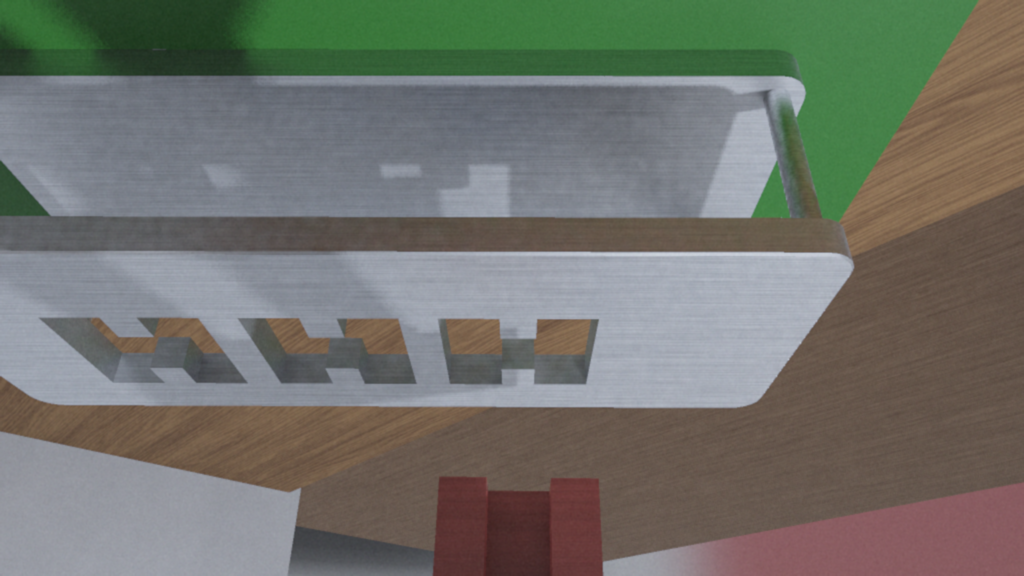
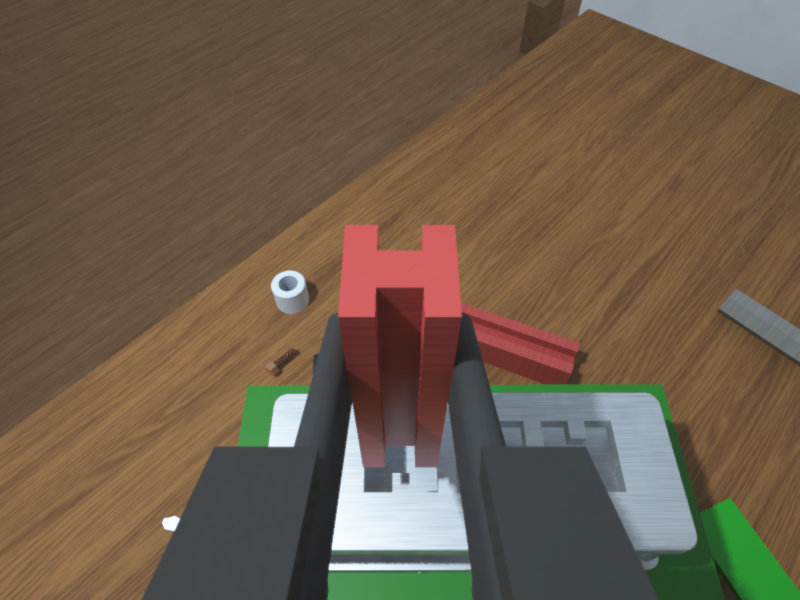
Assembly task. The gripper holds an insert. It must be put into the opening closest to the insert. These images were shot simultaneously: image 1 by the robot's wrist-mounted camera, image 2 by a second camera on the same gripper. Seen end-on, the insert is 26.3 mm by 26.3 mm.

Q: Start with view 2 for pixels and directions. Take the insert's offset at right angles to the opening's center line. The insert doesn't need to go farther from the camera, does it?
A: Yes, it does.
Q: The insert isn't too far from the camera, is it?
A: No, it isn't.
